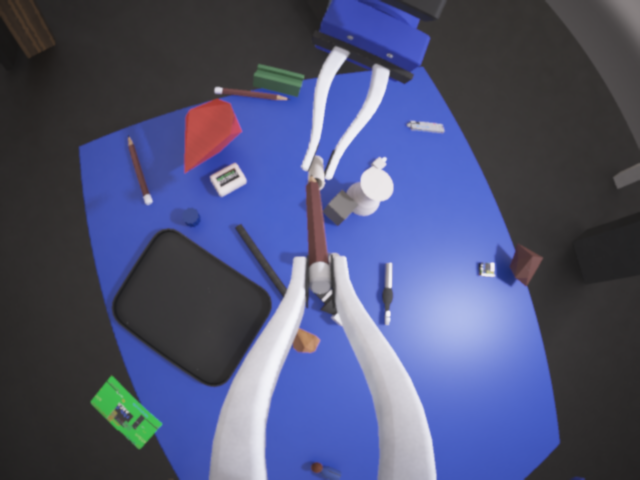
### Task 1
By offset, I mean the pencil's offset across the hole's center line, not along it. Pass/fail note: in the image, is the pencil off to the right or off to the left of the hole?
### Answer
Off to the left
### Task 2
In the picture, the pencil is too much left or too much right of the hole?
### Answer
Too much left
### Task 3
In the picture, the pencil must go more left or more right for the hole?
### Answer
More right
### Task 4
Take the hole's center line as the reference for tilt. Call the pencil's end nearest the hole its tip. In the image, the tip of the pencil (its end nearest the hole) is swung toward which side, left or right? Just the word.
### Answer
left
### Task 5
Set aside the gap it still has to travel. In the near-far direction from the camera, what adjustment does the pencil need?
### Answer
Move it farther from the camera.
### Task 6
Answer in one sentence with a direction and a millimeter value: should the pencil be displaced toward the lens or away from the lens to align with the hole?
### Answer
It should be displaced 11.5 mm away from the lens.
